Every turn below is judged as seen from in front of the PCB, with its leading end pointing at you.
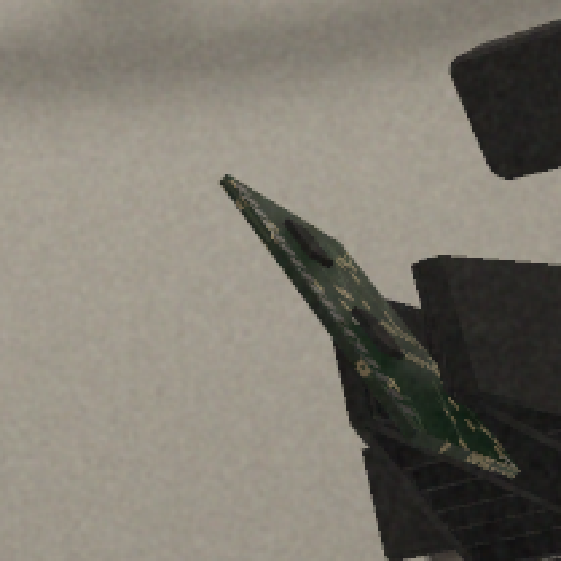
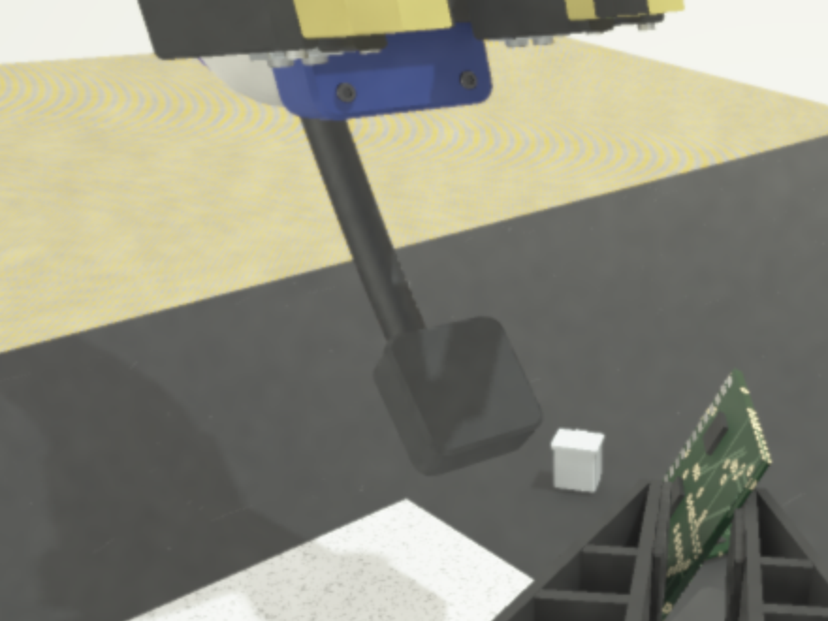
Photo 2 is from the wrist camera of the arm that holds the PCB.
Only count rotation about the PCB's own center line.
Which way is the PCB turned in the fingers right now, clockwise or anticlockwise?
anticlockwise
